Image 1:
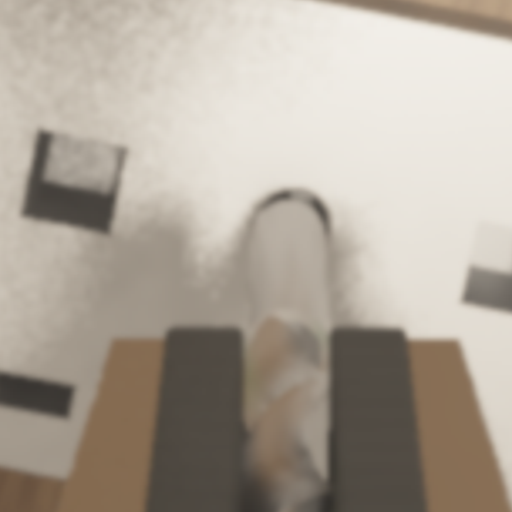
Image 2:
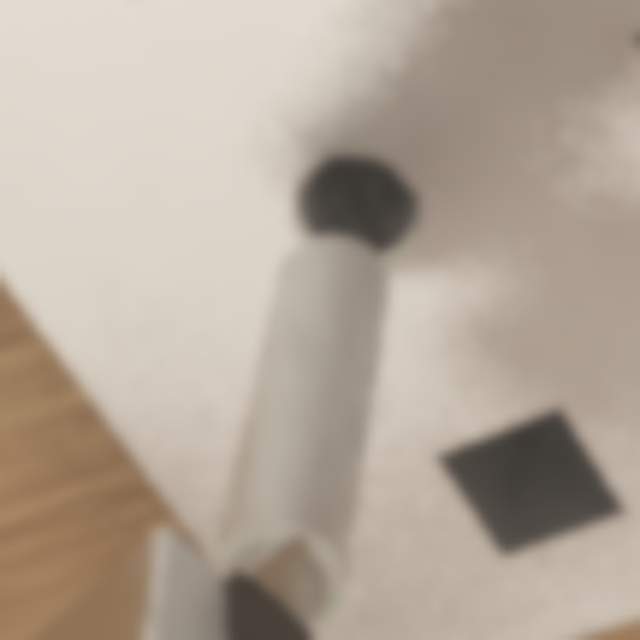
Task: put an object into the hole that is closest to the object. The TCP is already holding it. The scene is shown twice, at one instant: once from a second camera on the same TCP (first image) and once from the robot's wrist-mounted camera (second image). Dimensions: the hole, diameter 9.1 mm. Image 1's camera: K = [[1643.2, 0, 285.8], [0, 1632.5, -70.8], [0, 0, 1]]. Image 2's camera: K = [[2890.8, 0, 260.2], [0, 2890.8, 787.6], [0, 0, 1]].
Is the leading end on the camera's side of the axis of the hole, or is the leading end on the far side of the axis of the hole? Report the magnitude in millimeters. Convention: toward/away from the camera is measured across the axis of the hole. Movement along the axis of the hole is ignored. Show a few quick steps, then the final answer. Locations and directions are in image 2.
Image 2: leading end at (335, 281), hole at (355, 212)
Image 1: leading end at (288, 232), hole at (293, 226)
Let g be the gap along the axis, d the offset away from image 2's camera, and s the offset to the right in image 2
s ≈ -0.1 mm
In image 2 it looks 5.3 mm out along the axis: 0.55 g + 0.84 d = 5.3
In image 1 it looks 0.8 mm out along the axis: 0.25 g - 0.81 d + 0.54 s = 0.8
Solving: g = 7.6 mm, d = 1.3 mm
So: Far side, 1.3 mm

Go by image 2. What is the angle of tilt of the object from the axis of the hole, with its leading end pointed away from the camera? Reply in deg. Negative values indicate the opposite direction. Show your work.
Leading end at (335, 281)
30 mm back along its center line: (290, 512)
If it were straight, that would be at (268, 525)
The difference has a component of 17.5 px towards the camera
At about 11.45 px/mm, that's 17.5 / 11.45 = 1.5 mm
Its back end leans asin(1.5 / 30) = 3° that way, so its leading end points away from the camera
So: 3

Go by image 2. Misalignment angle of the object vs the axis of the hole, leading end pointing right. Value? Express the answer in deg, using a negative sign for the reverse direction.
-2
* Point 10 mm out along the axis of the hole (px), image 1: (293, 247)
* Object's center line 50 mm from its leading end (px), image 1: (286, 404)
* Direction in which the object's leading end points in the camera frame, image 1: [0.00, -0.14, 0.99]
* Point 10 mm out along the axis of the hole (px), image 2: (336, 284)
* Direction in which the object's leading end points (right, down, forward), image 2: [0.12, -0.65, 0.75]
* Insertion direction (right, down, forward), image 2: [0.17, -0.68, 0.71]
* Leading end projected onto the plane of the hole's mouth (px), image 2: (350, 225)
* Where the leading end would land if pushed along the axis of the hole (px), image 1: (288, 217)
